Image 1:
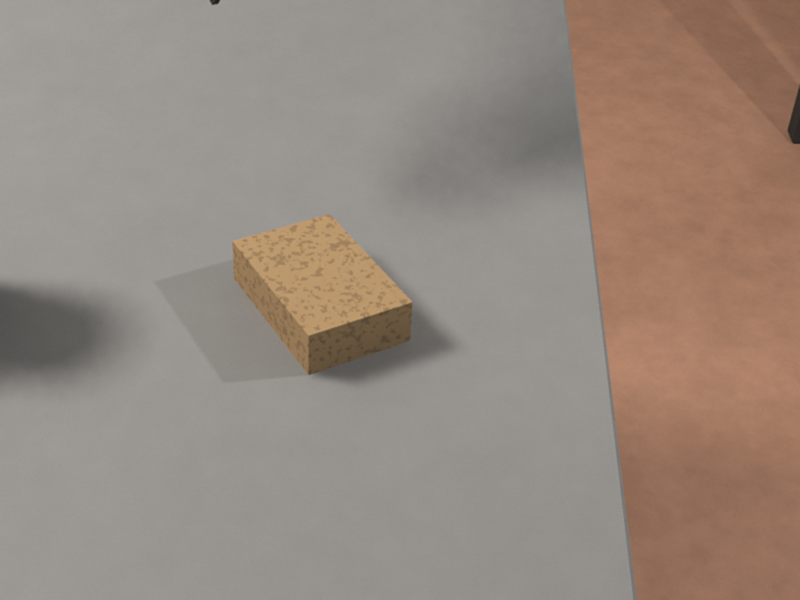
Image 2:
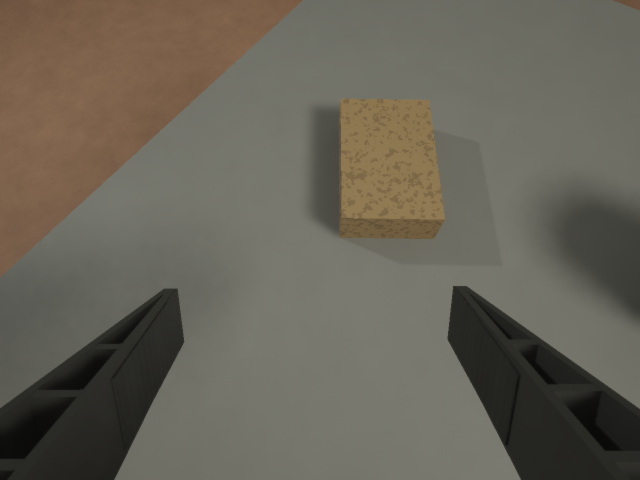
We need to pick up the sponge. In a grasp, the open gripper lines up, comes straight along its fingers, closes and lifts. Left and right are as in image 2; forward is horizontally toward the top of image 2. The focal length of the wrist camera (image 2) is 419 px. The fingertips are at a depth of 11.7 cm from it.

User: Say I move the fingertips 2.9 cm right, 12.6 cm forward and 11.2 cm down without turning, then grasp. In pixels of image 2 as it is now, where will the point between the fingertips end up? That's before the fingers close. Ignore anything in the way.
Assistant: (361, 172)

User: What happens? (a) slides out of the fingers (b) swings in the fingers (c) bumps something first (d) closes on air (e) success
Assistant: c

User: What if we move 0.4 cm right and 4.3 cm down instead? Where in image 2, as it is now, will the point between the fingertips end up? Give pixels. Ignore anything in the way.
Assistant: (326, 346)

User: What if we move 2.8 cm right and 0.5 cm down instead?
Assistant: (413, 319)

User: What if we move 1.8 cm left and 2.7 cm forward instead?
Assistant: (256, 228)

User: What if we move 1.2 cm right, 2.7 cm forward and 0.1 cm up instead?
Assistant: (355, 227)

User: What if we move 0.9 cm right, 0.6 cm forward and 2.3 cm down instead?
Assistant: (342, 315)

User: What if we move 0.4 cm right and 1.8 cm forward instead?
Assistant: (331, 256)

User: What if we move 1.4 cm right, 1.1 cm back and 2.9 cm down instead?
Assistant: (358, 372)

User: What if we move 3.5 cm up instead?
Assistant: (315, 266)
